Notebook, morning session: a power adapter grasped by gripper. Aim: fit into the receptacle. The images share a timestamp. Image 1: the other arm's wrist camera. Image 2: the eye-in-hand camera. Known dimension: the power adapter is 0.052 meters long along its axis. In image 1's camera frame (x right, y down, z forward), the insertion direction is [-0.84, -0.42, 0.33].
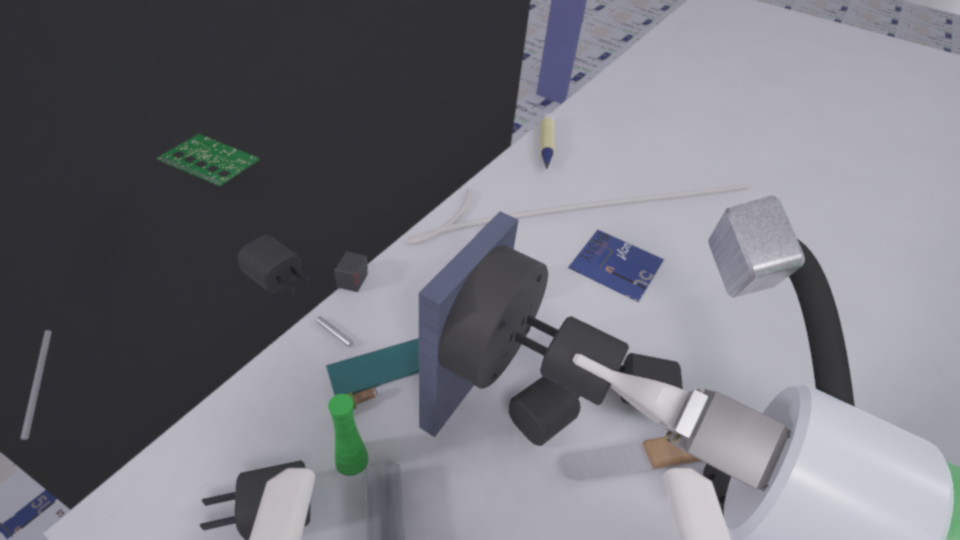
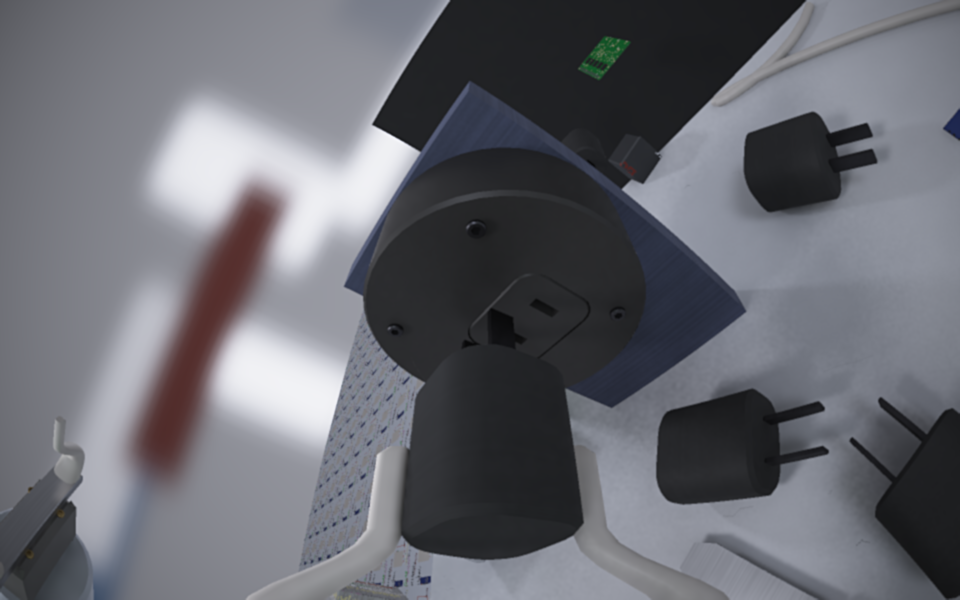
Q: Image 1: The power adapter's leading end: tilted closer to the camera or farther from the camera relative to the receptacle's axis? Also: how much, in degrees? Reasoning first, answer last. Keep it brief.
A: If it were straight, the power adapter would be seen about 78° from end-on
It's seen about 79° from end-on
Its rear end leans 79 - 78 = 1° farther from the camera, so its leading end points closer to the camera
Final answer: Closer, 1°
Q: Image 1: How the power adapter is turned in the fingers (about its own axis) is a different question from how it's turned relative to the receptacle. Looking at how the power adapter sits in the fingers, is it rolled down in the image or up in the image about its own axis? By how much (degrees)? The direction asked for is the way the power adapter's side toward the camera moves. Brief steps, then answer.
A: Across its leading end, its midline runs from (515, 337) to (528, 318)
Square in the fingers, that would run from (515, 339) to (527, 315)
So it's rolled about 30° up in the image
Final answer: Up, 30°
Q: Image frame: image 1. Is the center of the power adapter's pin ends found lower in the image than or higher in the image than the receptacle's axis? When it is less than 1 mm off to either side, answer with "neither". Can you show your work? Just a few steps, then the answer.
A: Leading end at (521, 327), receptacle at (517, 329)
Gap along the axis ≈ 3.9 mm
Pushed straight in, it lands at (515, 324)
Its miss has a component of 4.1 px up in the image
Scale that way ≈ 1.9 px/mm
Offset = 4.1 / 1.9 = 2.2 mm
Final answer: Higher
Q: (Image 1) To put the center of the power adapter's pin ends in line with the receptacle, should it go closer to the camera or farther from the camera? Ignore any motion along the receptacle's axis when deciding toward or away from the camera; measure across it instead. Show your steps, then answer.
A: Image 1: leading end at (521, 327), receptacle at (517, 329)
Image 2: leading end at (486, 329), receptacle at (528, 322)
Let g be the gap along the axis, d the offset away from image 1's camera, and s the offset downward in image 1
s ≈ -2.2 mm
In image 1 it looks 1.5 mm out along the axis: 0.98 g + 0.22 d = 1.5
In image 2 it looks -10.4 mm across the axis (right is positive): 1.0 d - 0.09 s = -10.4
Solving: g = 3.9 mm, d = -10.6 mm
Final answer: Farther
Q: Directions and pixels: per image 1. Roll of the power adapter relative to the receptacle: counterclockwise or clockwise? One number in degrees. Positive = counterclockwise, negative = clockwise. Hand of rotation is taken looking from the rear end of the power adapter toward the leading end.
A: 4
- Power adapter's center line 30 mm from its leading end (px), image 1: (574, 354)
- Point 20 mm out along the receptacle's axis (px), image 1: (550, 347)
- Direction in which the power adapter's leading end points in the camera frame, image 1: [-0.85, -0.42, 0.31]
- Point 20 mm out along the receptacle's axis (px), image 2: (534, 386)
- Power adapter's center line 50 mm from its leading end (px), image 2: (489, 531)
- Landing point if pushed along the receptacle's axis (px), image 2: (486, 318)
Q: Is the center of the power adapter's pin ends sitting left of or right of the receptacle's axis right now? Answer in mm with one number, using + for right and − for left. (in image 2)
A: -10.6
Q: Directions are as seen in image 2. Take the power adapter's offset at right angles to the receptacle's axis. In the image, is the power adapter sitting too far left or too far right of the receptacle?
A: Left
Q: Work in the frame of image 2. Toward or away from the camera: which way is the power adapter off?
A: Toward the camera
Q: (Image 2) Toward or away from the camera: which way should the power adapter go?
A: Away from the camera
